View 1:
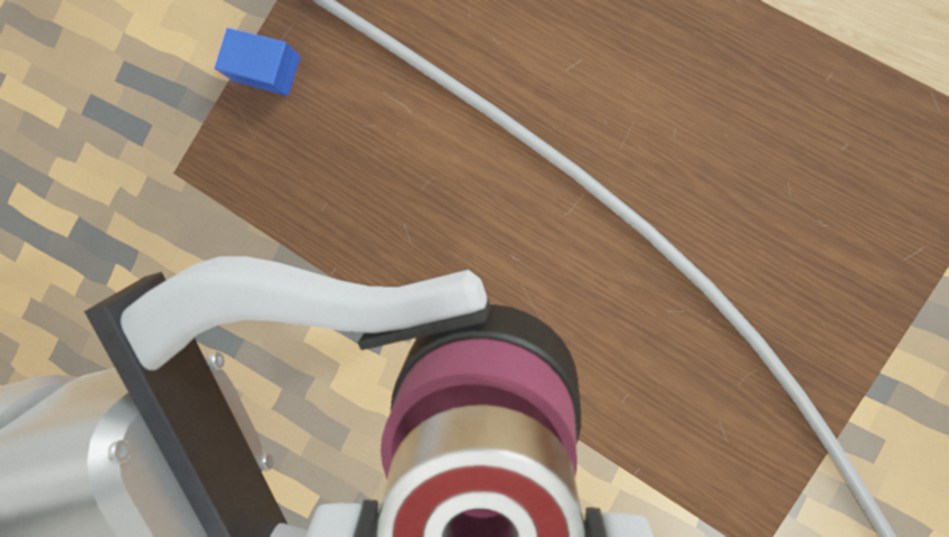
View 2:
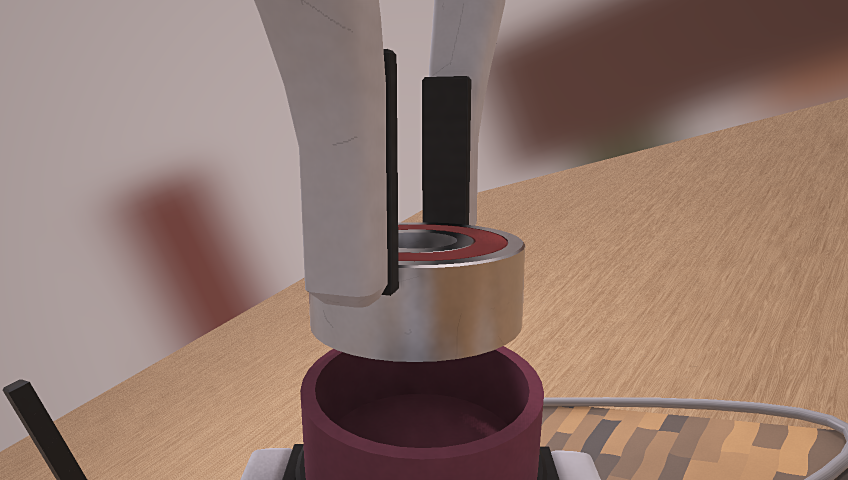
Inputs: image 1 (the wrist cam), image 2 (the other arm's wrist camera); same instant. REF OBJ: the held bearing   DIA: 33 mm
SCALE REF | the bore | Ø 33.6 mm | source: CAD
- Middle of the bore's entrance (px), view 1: [477, 460]
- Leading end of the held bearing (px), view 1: [481, 488]
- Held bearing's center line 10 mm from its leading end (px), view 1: [480, 528]
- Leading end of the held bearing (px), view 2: [416, 319]
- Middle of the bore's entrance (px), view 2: [422, 380]
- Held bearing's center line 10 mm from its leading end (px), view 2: [416, 257]
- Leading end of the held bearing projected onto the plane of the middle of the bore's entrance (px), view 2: [416, 373]
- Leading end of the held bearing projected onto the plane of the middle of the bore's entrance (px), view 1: [486, 454]

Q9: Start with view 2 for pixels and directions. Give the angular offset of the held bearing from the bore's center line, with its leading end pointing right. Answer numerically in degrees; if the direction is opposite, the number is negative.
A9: 0.5

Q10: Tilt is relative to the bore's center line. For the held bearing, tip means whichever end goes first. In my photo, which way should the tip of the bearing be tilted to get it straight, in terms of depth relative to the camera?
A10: Away from the camera

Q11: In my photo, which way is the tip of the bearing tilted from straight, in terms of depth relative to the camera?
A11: Toward the camera

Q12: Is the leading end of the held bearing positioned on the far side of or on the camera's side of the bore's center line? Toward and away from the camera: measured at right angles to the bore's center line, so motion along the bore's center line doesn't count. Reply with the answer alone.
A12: Far side

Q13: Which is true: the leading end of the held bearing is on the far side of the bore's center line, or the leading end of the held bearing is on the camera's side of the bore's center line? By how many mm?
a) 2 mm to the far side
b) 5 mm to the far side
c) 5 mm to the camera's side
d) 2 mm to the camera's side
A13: a
